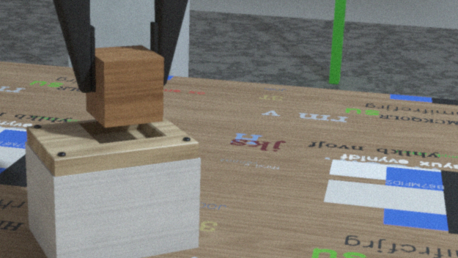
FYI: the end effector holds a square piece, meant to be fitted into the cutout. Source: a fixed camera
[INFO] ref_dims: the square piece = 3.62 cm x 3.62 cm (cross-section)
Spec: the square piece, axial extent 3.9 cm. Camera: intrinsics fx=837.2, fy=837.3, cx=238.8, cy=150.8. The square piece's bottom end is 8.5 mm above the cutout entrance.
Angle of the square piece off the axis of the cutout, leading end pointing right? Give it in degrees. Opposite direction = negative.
0
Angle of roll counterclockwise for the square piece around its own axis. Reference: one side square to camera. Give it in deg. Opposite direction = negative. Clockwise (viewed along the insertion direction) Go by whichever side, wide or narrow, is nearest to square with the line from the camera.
19
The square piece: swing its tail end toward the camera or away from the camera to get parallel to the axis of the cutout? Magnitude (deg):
0°
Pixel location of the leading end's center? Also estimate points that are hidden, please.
x=124, y=115
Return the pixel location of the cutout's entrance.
x=122, y=129
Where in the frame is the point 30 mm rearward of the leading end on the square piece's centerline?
x=123, y=67
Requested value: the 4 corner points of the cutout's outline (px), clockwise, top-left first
x=80, y=123, x=141, y=117, x=165, y=135, x=100, y=143
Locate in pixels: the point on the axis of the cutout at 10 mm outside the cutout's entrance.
x=121, y=113
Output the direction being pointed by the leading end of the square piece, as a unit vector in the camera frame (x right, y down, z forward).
[-0.04, 0.94, 0.33]
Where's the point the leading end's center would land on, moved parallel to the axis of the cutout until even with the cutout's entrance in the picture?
x=124, y=129
